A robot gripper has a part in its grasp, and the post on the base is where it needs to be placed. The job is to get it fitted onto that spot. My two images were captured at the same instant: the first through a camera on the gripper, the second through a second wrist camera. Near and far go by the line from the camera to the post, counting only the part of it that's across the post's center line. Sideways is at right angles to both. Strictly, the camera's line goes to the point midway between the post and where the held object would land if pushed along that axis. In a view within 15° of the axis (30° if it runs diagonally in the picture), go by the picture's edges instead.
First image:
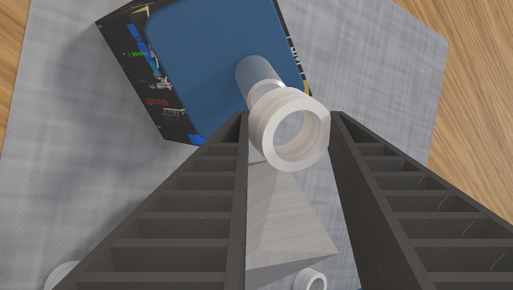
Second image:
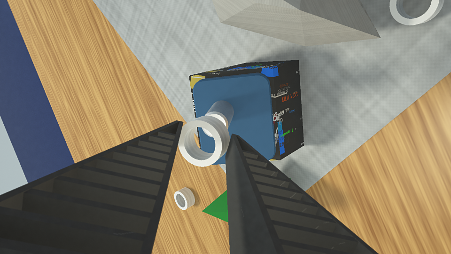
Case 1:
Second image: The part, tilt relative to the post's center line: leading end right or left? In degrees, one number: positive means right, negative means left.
+12

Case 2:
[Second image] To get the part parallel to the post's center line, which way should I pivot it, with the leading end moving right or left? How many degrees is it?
12° left

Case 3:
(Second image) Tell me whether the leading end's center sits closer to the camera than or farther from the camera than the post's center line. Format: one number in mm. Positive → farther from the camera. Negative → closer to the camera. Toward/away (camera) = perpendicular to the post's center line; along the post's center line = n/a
+0.5

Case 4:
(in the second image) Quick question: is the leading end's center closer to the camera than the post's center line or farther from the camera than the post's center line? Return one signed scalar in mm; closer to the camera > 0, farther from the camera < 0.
-0.5

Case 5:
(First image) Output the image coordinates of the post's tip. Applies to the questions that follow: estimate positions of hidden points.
(269, 101)

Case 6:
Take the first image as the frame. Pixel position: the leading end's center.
(280, 122)

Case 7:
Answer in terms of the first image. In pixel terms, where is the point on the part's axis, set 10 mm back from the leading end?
(296, 134)

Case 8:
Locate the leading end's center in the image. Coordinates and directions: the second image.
(208, 137)

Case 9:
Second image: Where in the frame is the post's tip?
(214, 125)

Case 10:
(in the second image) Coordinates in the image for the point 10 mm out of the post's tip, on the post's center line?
(211, 130)

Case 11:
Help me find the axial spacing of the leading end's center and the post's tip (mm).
19.4

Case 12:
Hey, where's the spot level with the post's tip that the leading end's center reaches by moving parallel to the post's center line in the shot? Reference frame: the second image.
(215, 126)

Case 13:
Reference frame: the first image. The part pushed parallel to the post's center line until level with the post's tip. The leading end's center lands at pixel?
(267, 99)

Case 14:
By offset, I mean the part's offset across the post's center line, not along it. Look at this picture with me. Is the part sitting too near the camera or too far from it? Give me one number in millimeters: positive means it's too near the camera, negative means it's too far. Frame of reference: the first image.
+0.7 mm

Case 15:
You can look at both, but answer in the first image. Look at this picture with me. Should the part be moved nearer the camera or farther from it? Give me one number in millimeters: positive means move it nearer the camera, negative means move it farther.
-0.7 mm
